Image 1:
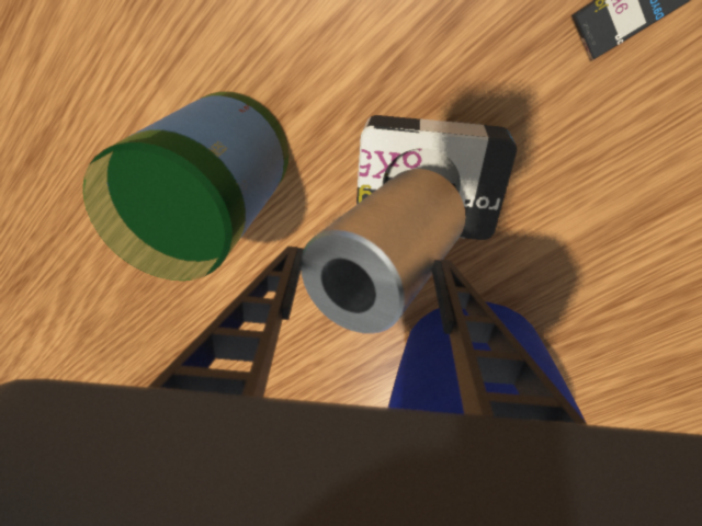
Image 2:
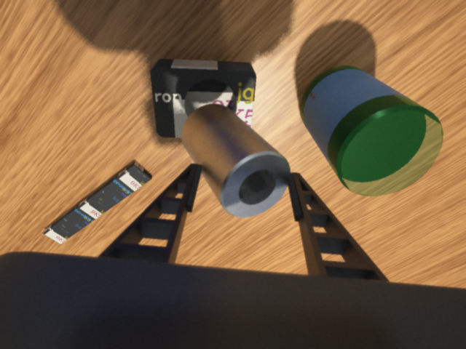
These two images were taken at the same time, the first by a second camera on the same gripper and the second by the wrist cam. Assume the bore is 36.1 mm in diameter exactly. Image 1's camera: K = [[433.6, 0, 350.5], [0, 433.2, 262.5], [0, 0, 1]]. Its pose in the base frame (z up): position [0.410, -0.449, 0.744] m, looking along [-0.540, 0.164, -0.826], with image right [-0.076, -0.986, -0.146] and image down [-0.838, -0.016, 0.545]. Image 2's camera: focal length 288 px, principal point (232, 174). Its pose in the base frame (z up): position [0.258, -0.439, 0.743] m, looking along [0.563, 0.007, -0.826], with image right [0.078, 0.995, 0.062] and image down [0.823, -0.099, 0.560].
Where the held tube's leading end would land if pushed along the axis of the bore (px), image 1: (421, 179)
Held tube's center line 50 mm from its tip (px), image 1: (361, 272)
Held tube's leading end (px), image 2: (210, 132)
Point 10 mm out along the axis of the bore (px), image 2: (210, 111)
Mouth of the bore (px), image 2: (210, 106)
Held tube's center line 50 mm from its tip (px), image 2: (249, 177)

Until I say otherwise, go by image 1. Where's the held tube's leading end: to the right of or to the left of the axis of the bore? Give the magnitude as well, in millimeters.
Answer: Right, 0.4 mm

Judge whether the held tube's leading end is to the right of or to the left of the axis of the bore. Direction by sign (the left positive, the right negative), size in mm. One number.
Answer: -0.4

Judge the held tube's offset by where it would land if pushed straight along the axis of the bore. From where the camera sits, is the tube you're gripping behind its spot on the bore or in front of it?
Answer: In front

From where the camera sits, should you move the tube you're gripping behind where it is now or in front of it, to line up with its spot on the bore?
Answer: Behind
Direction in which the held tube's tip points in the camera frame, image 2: [-0.42, -0.53, 0.74]
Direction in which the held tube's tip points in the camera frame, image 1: [0.49, -0.46, 0.74]

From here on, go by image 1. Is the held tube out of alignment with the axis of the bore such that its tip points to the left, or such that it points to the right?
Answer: Right

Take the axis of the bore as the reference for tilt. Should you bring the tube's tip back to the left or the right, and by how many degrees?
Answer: The left, 21°
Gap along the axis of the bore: 34.3 mm

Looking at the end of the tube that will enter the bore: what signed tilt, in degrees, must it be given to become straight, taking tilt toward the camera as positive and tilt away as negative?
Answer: 3°

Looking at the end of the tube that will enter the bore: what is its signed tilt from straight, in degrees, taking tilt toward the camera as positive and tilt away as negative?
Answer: -3°
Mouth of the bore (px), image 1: (420, 186)
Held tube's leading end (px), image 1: (420, 212)
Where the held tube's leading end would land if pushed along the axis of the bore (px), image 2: (210, 110)
